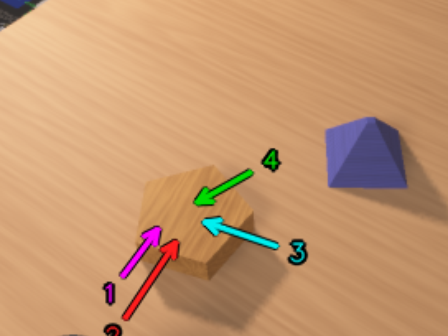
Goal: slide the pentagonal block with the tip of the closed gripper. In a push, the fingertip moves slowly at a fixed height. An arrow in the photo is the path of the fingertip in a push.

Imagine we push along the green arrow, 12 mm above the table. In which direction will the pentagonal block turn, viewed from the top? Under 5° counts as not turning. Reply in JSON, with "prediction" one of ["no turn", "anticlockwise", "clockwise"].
{"prediction": "anticlockwise"}

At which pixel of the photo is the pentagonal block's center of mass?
(192, 220)

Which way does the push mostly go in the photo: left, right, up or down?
left

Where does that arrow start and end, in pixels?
From (250, 172) to (197, 202)
